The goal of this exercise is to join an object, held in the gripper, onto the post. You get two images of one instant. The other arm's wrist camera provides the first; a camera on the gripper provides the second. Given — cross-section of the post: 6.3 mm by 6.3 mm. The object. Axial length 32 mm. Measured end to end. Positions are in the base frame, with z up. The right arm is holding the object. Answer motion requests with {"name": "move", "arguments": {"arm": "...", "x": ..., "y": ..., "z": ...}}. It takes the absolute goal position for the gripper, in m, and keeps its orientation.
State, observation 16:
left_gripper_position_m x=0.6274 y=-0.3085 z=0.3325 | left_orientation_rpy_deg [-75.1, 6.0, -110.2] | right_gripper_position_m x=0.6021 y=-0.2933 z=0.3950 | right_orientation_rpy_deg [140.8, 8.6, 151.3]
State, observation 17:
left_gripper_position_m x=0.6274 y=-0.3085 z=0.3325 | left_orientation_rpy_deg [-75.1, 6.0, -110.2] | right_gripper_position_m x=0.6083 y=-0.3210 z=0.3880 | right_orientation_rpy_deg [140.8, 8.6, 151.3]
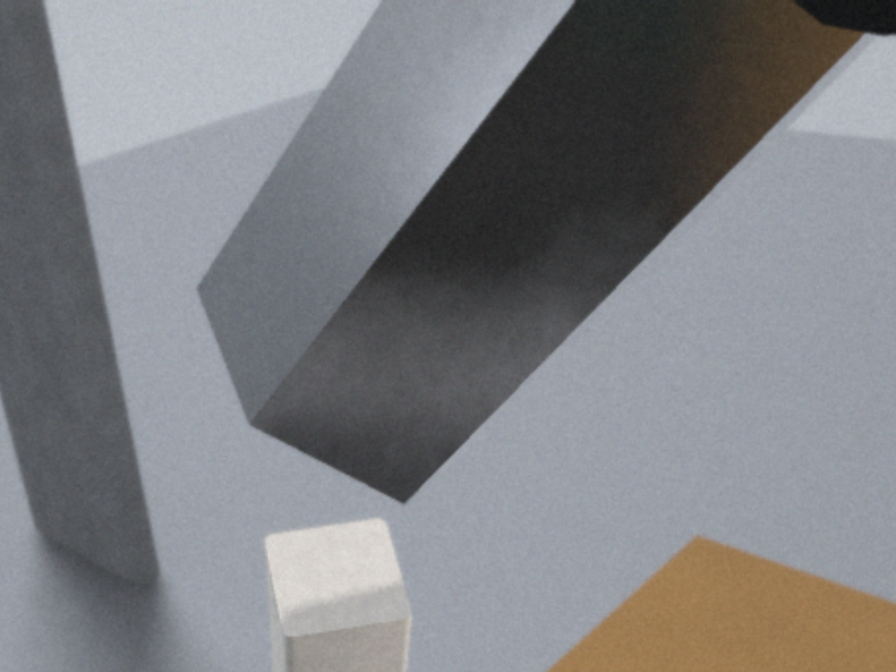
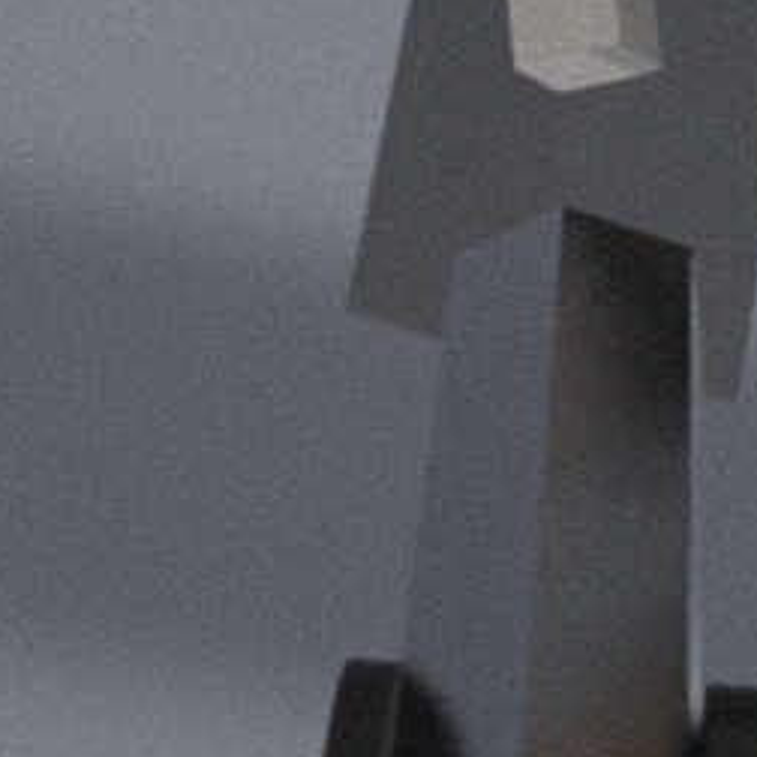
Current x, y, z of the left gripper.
x=0.6274 y=-0.3085 z=0.3325
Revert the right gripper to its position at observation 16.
{"name": "move", "arguments": {"arm": "right", "x": 0.6021, "y": -0.2933, "z": 0.3950}}
